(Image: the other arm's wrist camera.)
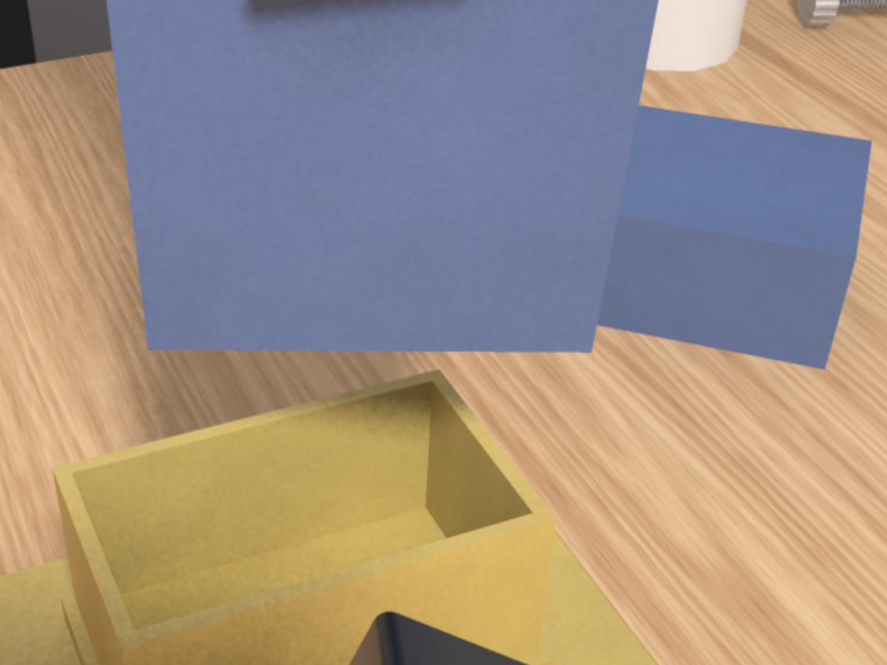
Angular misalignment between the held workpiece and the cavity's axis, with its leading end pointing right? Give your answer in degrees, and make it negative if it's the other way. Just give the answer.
-1
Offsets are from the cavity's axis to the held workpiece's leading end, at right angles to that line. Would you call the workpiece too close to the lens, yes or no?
No
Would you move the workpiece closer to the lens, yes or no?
Yes
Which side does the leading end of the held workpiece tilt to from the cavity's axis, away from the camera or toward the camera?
Away
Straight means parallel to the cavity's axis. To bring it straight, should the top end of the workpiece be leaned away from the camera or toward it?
Lean it 6 degrees away from the camera.
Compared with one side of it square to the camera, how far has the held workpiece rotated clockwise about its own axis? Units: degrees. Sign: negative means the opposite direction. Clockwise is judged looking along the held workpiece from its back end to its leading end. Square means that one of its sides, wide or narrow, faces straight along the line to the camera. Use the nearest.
-2
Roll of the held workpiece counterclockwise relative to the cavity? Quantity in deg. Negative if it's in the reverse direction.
-22
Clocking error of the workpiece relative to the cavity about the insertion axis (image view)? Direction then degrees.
CW 22 deg
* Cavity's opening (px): (298, 492)
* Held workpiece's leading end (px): (368, 275)
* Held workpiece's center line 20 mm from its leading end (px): (372, 143)
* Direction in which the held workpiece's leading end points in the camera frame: [-0.01, 0.69, 0.72]
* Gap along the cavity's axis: 34.3 mm
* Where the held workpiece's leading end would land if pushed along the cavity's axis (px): (365, 474)
